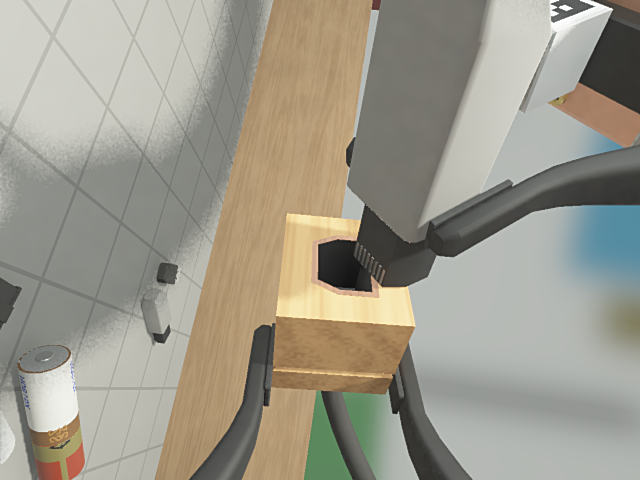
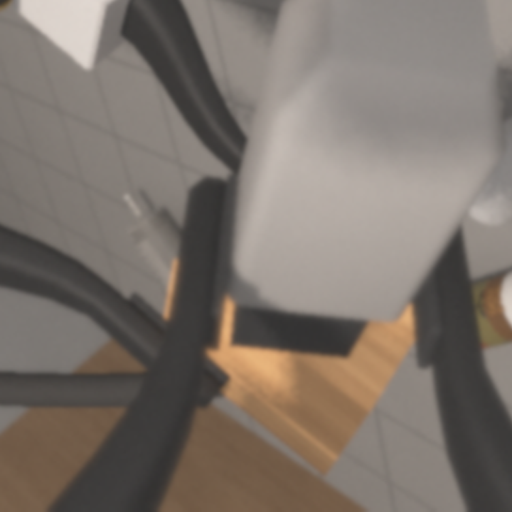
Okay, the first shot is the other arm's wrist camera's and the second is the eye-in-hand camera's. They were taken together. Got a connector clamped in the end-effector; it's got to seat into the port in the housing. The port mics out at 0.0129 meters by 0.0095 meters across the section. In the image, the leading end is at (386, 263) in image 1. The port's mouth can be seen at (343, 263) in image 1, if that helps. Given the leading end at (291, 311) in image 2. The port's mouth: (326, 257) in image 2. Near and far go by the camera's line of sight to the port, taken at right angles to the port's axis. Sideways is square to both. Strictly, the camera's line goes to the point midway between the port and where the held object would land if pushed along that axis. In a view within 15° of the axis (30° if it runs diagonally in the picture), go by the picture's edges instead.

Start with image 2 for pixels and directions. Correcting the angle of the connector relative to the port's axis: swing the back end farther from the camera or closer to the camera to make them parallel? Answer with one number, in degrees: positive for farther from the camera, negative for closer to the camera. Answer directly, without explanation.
0

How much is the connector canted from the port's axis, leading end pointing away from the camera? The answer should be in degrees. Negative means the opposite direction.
0

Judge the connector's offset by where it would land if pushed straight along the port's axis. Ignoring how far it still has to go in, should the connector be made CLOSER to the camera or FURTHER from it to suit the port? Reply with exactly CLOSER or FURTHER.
FURTHER

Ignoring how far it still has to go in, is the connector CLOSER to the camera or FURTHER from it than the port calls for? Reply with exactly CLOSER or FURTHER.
CLOSER

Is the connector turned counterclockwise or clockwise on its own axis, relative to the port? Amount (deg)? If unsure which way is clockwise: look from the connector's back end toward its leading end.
33° counterclockwise

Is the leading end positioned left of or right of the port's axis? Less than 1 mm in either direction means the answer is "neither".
Left
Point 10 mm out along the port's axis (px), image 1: (352, 221)
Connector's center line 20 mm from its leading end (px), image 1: (414, 171)
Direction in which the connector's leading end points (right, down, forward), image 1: [-0.11, 0.74, 0.67]
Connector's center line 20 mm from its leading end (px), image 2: (329, 218)
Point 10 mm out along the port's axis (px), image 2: (345, 213)
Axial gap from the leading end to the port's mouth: 0.4 mm
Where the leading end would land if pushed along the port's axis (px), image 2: (290, 312)
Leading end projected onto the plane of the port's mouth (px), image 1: (385, 265)

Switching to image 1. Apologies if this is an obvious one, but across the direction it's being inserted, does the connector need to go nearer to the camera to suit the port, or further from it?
nearer
